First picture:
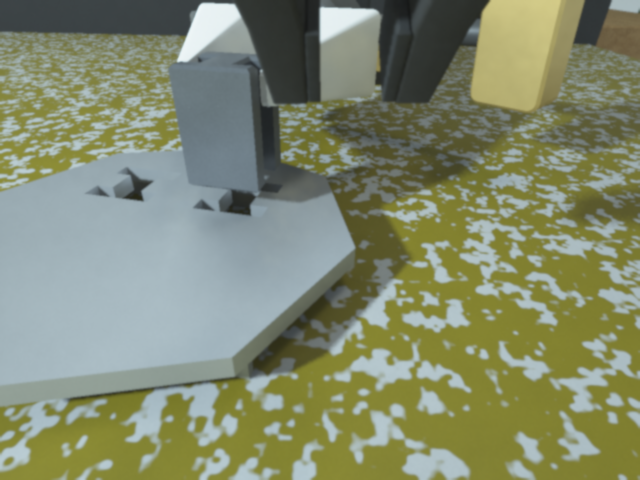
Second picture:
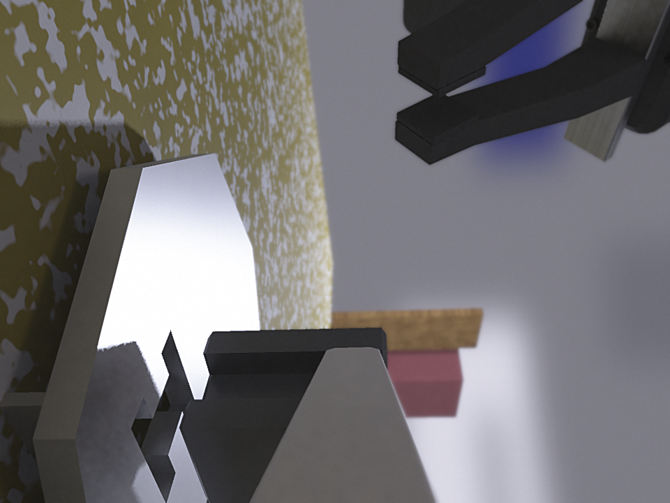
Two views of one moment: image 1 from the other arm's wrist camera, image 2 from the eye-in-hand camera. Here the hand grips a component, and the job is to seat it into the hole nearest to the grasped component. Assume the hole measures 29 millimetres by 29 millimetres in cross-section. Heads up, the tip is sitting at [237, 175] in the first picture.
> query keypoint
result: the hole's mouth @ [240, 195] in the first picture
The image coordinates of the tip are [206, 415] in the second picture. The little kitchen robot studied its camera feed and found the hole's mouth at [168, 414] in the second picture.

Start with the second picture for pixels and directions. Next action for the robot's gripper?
It's lined up and straight, so guide it straight in.
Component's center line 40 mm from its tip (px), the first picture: [226, 71]
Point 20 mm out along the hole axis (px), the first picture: [235, 150]
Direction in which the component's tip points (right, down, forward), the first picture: [-0.02, 0.83, 0.56]
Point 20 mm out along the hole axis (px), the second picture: [249, 413]
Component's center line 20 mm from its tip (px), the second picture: [288, 414]
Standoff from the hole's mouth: 9.4 mm
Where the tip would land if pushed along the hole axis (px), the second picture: [168, 415]
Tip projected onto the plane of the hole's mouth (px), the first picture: [239, 195]
